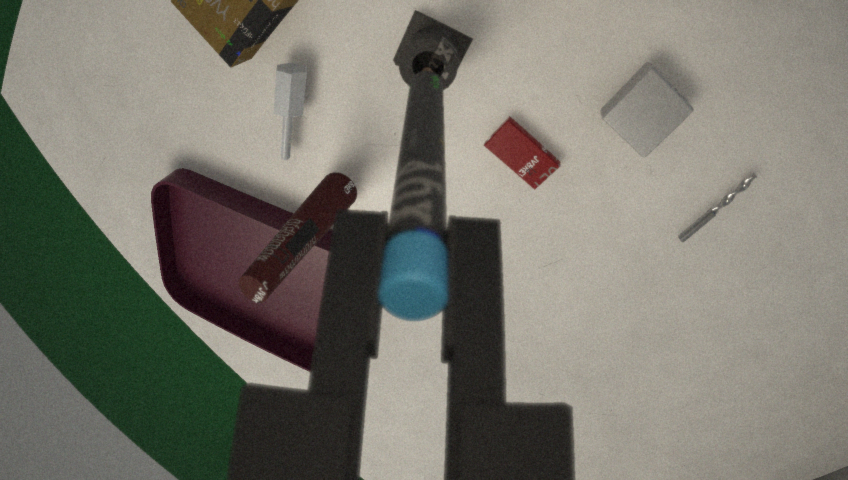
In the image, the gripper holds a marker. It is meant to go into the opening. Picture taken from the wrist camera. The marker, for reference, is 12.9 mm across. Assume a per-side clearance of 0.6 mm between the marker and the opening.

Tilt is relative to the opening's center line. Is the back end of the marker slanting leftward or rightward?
It slants rightward.
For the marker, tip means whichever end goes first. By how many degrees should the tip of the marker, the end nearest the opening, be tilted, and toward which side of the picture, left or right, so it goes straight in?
5° to the right
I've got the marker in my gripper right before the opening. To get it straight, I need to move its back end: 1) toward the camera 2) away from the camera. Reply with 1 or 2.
2
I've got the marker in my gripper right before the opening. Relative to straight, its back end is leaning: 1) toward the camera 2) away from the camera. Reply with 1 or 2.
1
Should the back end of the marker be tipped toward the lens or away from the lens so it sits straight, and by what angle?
Away from the lens, 2°
